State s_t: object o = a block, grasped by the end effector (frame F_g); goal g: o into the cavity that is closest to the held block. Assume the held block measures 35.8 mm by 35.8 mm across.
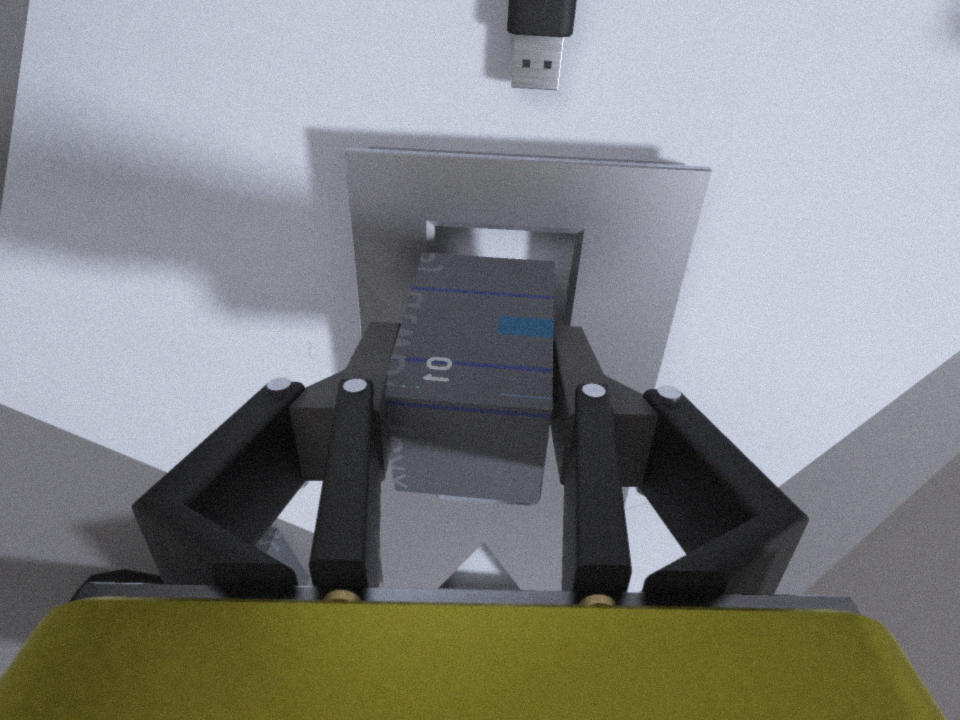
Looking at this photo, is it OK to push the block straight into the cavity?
Not yet. Tilt the block's tail end 3° right and 11° toward the camera, pivoting on its leading end. Move the block 3.8 mm right and 2.1 mm toward the camera. Then slide it straight in.
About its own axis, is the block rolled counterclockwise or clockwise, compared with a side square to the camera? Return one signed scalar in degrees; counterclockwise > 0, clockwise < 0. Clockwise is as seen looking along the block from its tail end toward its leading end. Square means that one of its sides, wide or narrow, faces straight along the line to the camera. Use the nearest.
5
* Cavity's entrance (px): (500, 295)
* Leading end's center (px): (486, 307)
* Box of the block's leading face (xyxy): [422, 252, 554, 356]
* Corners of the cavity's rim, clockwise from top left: (433, 227), (576, 235), (559, 355), (434, 347)
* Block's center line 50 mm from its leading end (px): (466, 445)
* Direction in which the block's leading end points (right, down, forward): [0.10, -0.70, 0.71]
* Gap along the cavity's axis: 4.4 mm
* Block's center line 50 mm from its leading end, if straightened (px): (477, 416)
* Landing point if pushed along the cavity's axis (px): (487, 300)
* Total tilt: 11°
